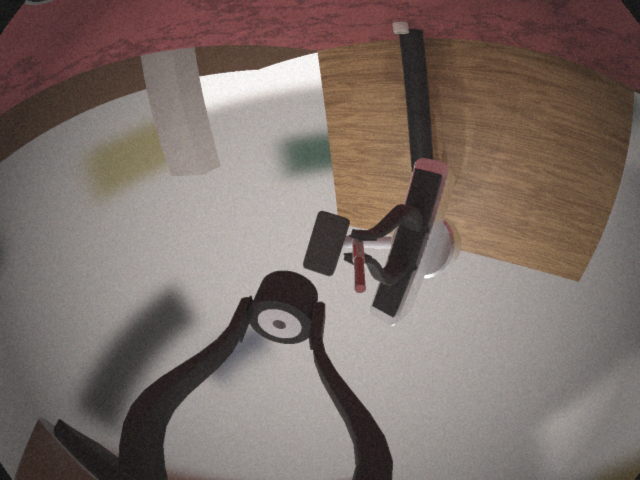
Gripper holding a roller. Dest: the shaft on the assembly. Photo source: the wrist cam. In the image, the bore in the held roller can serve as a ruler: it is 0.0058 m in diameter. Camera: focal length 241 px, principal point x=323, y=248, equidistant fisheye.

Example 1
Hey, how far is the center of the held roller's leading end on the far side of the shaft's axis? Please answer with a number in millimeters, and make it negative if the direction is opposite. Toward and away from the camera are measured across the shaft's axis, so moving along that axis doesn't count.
7.6
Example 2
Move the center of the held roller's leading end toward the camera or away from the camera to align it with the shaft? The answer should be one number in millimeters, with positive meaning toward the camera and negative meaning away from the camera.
7.6
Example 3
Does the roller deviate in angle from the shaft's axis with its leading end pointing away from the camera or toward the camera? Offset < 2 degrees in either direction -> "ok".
ok
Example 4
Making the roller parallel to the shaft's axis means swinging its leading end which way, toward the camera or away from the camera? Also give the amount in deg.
0 degrees
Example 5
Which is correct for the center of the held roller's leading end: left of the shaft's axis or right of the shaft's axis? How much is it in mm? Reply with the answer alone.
left, 32.1 mm
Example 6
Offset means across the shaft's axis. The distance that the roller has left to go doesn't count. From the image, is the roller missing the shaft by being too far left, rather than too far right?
Yes
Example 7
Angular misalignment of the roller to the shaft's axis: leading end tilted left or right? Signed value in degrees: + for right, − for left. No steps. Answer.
1
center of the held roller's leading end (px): x=289, y=292
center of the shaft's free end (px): x=360, y=289
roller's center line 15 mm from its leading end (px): x=281, y=316
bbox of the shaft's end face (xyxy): [354, 284, 365, 293]
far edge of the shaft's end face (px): x=359, y=293
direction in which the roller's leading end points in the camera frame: [0.10, -0.54, 0.84]
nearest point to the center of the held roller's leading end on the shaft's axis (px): x=360, y=289
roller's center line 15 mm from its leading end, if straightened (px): x=282, y=316
